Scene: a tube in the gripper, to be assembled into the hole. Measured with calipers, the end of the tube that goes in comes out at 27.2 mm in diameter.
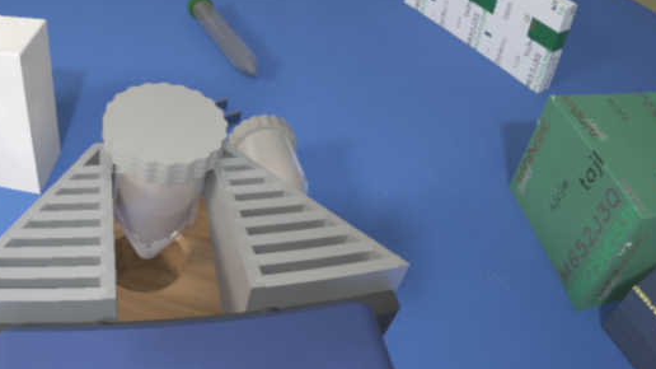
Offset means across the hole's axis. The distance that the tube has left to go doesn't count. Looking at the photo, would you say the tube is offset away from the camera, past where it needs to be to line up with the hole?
No
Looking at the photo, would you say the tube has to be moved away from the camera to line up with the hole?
Yes
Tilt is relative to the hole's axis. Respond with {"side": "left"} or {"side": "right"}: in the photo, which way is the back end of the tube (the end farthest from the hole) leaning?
{"side": "right"}
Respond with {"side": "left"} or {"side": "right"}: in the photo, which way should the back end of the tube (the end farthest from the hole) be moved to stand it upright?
{"side": "left"}
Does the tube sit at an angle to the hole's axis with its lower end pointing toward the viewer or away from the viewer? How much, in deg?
Away, 3°
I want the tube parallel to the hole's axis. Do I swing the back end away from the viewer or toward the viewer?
Away
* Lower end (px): x=147, y=250
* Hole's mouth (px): x=145, y=255
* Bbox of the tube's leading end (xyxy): [137, 242, 156, 258]
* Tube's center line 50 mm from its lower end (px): x=162, y=144
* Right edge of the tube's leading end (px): x=156, y=251
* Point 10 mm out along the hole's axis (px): x=145, y=237
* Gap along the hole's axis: 9.6 mm
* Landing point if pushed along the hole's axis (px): x=146, y=267
